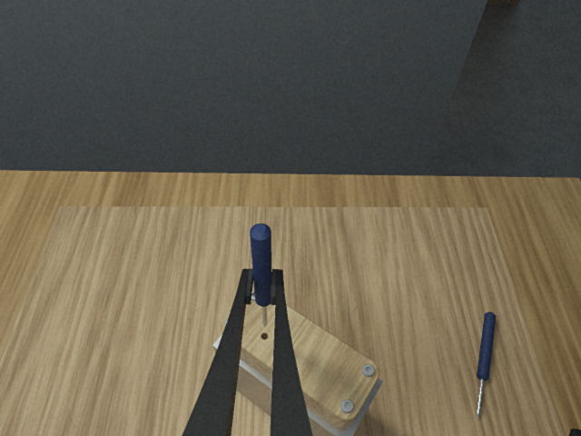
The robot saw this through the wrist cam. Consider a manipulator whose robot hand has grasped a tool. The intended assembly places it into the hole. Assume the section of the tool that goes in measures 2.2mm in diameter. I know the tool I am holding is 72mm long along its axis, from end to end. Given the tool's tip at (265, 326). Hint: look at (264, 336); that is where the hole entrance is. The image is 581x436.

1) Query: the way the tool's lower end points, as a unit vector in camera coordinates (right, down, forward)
[-0.02, 0.64, 0.77]
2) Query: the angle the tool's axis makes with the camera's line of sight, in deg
26
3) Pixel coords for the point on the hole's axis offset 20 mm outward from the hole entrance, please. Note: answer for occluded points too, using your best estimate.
(263, 318)
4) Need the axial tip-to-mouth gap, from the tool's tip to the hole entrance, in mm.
11
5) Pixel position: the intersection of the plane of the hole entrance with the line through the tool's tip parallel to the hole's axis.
(265, 336)
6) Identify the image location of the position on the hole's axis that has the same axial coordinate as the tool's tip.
(264, 326)
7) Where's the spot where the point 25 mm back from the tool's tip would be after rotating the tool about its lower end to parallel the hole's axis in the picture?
(263, 302)
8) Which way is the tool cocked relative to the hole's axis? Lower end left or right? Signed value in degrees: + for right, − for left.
0
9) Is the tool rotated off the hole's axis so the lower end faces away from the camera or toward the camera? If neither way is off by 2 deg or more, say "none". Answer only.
toward
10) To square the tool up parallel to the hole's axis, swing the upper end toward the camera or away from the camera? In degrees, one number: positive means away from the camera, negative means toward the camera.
-3
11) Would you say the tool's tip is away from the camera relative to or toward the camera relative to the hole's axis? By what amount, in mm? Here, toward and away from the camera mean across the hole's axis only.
0 mm
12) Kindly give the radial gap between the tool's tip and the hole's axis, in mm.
1
